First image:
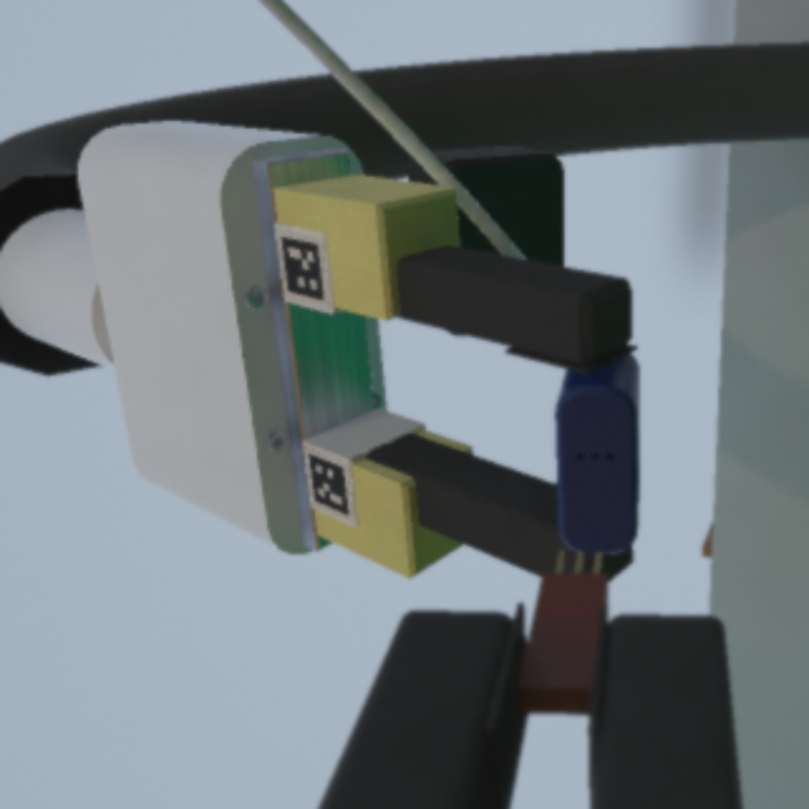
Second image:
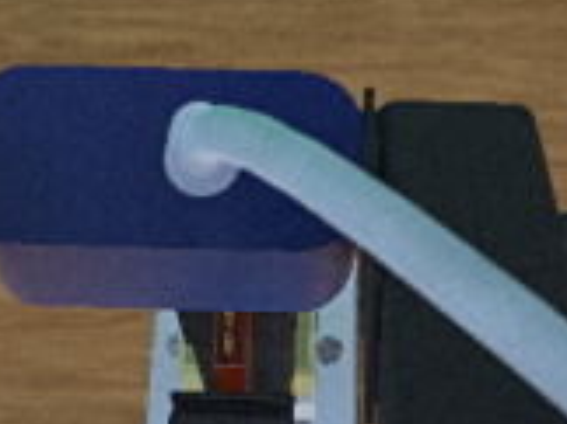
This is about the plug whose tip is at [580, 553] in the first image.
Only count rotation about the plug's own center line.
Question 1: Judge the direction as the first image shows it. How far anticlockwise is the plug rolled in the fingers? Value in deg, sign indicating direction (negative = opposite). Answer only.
0

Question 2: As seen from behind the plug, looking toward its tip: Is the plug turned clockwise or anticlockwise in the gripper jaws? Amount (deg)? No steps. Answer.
0 deg

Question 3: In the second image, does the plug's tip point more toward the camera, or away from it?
Toward
